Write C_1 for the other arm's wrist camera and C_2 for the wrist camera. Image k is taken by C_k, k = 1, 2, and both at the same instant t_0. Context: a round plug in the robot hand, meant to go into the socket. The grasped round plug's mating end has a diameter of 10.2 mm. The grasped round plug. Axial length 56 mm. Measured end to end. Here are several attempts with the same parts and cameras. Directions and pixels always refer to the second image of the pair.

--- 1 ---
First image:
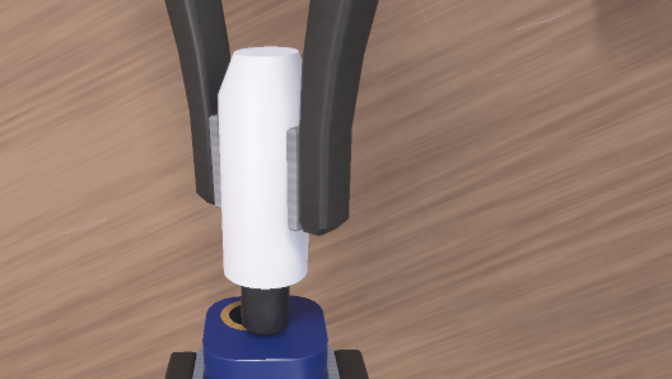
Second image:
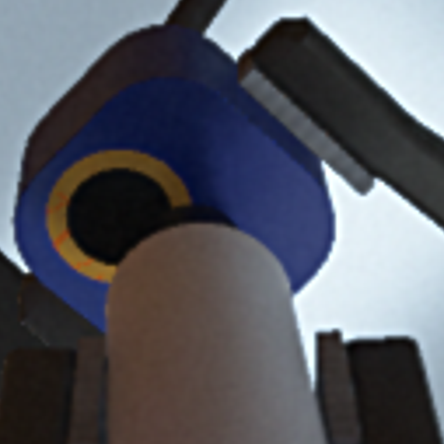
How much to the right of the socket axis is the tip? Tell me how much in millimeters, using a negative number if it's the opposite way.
7
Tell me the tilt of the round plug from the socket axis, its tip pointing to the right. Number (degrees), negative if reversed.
-1
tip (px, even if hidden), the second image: (191, 244)
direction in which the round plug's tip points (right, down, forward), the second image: [-0.01, -0.42, 0.91]

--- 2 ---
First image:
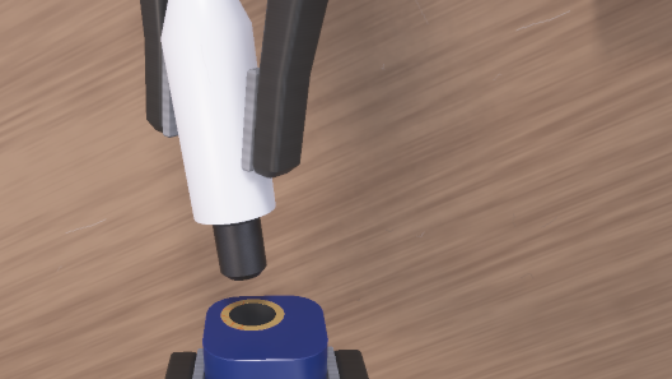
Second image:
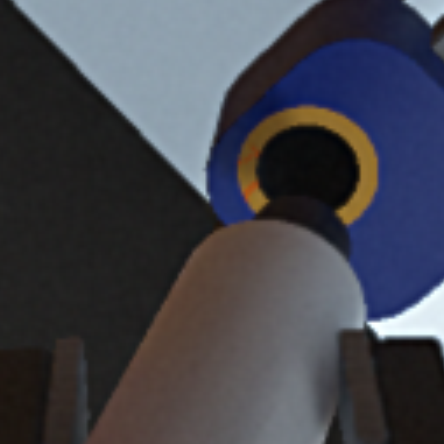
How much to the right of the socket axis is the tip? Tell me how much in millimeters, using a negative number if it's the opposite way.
0
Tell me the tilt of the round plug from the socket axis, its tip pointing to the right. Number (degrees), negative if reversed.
8
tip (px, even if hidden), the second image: (302, 235)
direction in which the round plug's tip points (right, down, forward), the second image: [0.29, -0.45, 0.84]

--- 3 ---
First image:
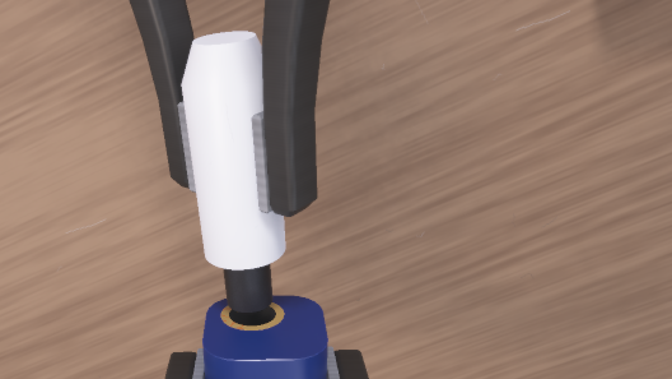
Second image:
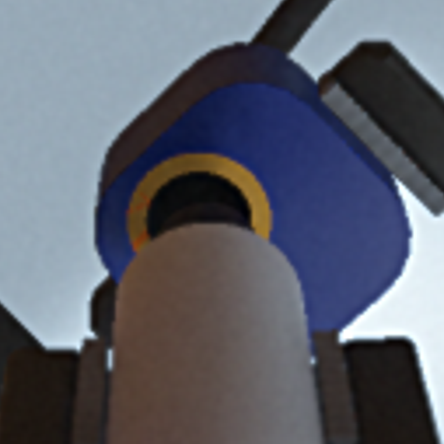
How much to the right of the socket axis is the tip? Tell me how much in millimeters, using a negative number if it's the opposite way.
1
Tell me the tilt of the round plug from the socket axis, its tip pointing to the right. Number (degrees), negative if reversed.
0
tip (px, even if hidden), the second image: (206, 243)
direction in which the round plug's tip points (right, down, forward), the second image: [0.03, -0.43, 0.90]
